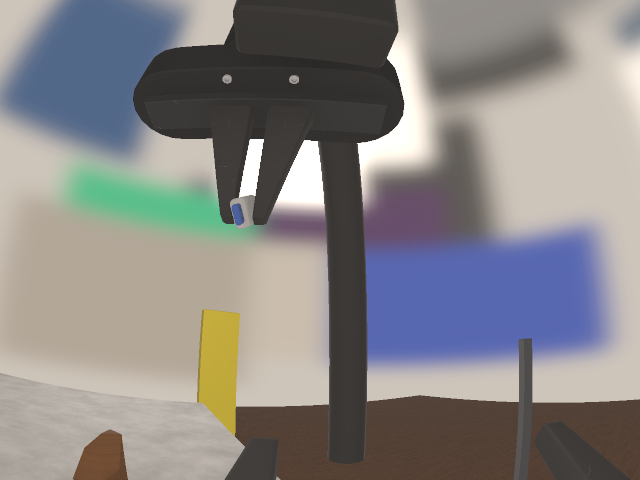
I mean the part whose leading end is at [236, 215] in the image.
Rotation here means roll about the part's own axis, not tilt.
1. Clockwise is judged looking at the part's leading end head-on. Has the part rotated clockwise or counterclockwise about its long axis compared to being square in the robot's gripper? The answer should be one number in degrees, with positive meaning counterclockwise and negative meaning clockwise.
+16

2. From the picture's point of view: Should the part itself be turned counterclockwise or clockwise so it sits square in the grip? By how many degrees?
clockwise, 16°

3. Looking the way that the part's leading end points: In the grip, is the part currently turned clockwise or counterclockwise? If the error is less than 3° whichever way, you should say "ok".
clockwise

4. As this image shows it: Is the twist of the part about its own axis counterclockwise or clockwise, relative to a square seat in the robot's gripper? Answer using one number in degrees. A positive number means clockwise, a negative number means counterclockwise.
-16
